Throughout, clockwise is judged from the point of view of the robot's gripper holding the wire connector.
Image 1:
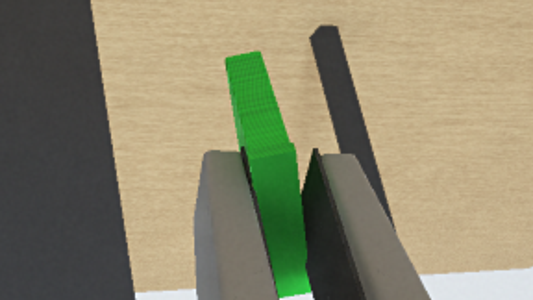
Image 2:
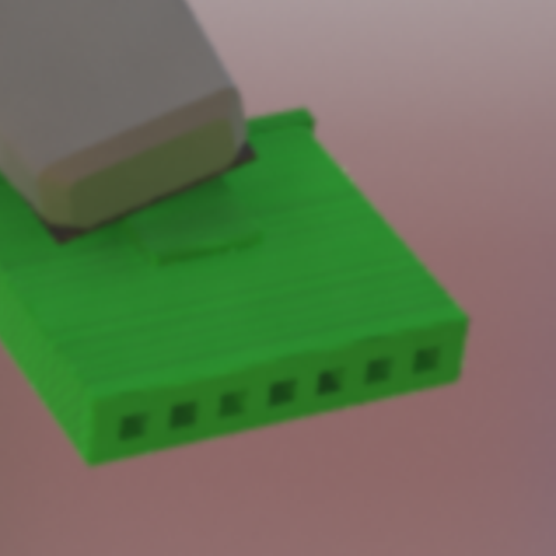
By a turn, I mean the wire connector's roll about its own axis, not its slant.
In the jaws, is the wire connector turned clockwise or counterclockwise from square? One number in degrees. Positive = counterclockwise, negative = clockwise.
15
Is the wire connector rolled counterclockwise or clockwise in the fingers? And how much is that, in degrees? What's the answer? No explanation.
counterclockwise, 15°
